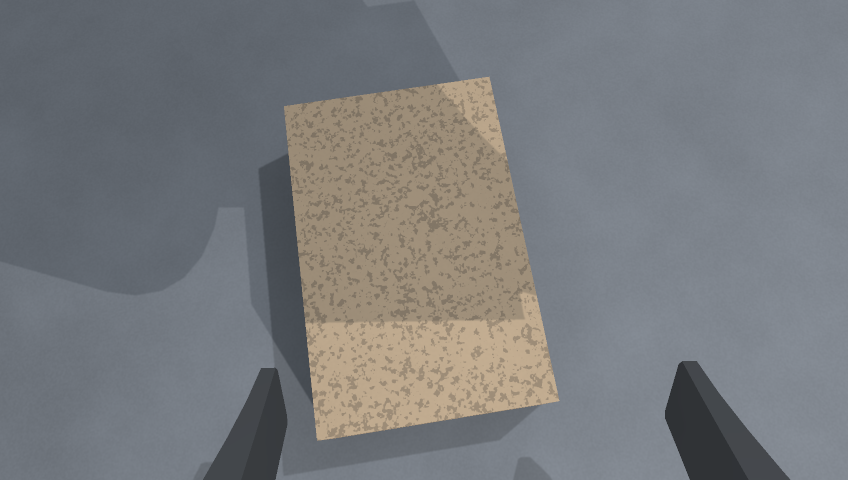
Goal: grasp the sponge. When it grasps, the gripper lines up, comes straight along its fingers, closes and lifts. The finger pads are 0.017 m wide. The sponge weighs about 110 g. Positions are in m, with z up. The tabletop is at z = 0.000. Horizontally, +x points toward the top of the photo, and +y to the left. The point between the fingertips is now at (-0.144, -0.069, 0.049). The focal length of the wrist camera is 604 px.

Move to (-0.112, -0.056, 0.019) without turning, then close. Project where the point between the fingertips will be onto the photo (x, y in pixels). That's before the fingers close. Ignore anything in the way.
(415, 276)

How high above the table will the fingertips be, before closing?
0.019 m

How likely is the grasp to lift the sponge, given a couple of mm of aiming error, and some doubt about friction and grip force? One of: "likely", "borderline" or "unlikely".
likely

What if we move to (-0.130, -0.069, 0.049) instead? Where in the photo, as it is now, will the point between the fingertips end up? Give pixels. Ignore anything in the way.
(473, 325)

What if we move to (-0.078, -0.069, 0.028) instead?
(465, 149)

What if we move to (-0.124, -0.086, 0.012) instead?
(524, 325)

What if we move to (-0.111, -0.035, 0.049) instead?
(324, 240)

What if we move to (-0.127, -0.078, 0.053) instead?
(518, 308)

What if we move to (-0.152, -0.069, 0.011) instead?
(467, 428)
